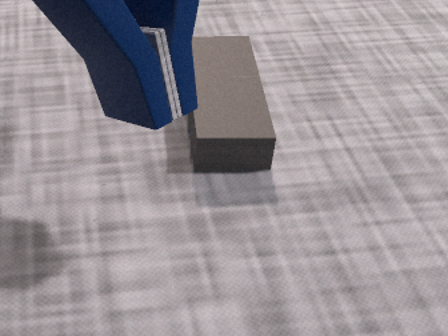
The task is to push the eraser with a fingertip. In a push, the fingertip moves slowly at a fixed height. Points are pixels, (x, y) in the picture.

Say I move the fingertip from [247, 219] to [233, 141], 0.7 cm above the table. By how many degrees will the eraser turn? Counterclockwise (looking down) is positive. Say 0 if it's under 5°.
0

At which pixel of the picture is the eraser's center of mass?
[223, 97]

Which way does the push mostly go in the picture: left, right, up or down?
up
